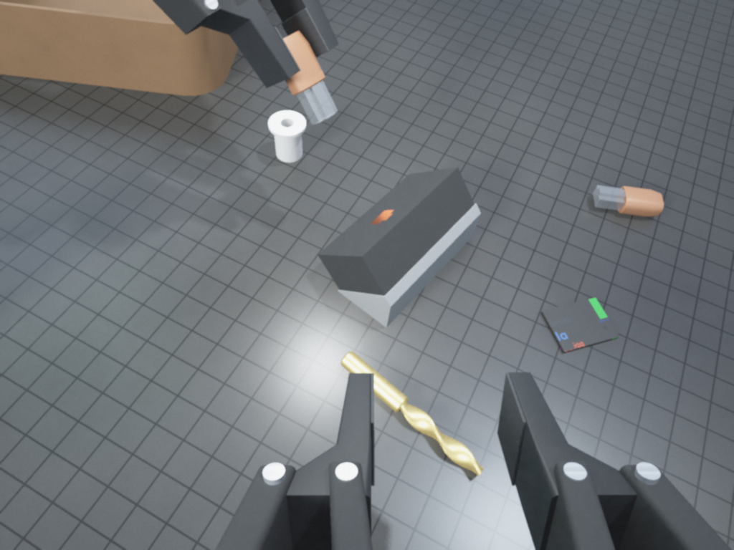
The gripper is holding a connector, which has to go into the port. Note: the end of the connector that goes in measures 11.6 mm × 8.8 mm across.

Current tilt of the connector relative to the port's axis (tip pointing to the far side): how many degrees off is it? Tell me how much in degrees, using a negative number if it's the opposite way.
-1
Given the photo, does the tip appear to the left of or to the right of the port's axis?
left
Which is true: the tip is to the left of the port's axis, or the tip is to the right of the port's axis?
left
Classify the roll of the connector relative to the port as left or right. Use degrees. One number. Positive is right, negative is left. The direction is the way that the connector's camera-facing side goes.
-3
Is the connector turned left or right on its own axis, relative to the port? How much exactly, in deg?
left, 3°
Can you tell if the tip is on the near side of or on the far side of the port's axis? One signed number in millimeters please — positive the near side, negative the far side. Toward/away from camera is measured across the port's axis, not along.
-1.2
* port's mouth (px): (381, 217)
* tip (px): (325, 118)
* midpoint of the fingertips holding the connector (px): (302, 66)
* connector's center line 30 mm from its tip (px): (292, 54)
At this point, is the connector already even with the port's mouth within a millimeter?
no
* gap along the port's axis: 54.6 mm
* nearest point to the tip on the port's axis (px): (327, 117)
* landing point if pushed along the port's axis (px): (379, 217)
